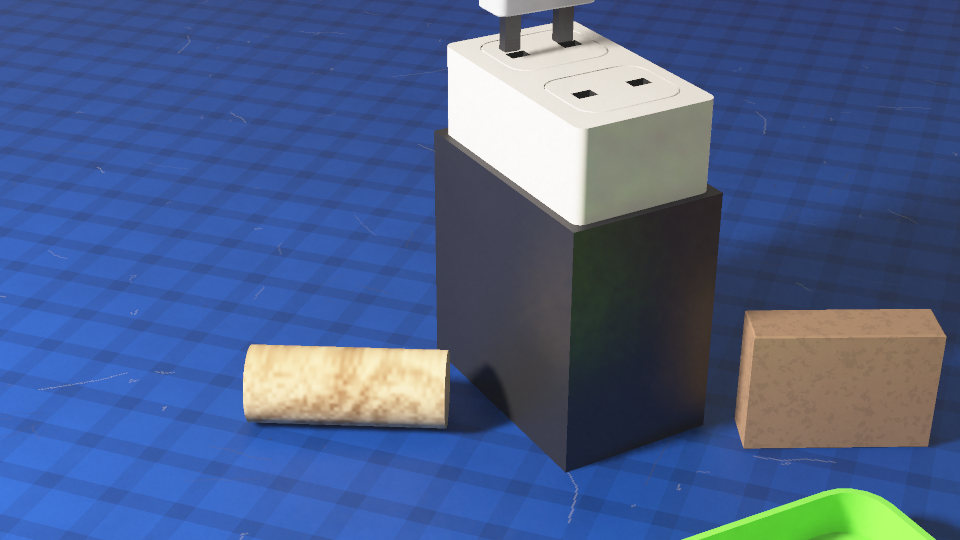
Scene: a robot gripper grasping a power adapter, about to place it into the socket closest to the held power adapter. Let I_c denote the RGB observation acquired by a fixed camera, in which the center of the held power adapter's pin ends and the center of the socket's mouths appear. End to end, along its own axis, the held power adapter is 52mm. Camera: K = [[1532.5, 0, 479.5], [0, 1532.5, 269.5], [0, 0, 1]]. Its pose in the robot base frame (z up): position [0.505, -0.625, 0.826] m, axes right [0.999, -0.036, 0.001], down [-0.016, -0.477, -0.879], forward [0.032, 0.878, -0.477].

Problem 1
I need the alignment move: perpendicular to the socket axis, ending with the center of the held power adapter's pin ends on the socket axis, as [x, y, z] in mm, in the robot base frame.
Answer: [3.2, 4.2, 0.0]

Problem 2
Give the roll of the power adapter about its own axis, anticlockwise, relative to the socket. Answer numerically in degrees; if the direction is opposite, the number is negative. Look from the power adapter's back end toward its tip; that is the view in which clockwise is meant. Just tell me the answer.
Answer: 0

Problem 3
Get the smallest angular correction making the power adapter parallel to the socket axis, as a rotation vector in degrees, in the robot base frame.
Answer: [1, -1, 0]

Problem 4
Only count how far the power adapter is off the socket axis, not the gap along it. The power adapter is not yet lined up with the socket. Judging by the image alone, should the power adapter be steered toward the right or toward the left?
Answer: Toward the right

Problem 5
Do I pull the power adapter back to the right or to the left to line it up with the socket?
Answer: right

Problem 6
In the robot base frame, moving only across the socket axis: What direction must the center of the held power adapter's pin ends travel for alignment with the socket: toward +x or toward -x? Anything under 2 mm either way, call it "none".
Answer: +x

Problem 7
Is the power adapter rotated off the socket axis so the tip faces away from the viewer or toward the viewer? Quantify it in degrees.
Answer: 1 degree toward

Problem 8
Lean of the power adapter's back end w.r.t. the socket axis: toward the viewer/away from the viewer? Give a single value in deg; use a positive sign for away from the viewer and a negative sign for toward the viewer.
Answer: 1

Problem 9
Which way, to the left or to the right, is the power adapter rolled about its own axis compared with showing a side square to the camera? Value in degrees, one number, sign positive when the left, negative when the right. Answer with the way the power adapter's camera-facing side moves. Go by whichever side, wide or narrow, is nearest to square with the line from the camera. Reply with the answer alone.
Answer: -32

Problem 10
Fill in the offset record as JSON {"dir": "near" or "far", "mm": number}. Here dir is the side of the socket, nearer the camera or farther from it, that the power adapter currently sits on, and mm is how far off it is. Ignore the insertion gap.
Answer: {"dir": "near", "mm": 4.5}

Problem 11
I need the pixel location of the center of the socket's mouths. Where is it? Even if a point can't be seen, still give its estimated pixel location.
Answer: (544, 49)

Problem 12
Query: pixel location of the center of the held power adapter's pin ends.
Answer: (536, 45)

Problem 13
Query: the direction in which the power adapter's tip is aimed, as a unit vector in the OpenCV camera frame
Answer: [-0.01, 0.89, 0.45]

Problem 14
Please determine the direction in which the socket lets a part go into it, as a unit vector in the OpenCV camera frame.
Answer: [0.00, 0.88, 0.48]

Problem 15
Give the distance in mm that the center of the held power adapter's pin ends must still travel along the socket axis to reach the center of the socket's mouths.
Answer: 2.9 mm

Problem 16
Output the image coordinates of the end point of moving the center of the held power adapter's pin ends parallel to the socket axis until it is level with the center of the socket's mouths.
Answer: (536, 53)

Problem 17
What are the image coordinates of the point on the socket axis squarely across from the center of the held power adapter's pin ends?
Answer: (544, 41)

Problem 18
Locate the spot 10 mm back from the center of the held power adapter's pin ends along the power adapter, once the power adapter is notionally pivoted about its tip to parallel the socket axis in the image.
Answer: (536, 18)

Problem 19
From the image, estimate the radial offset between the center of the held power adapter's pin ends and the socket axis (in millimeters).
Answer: 5.3
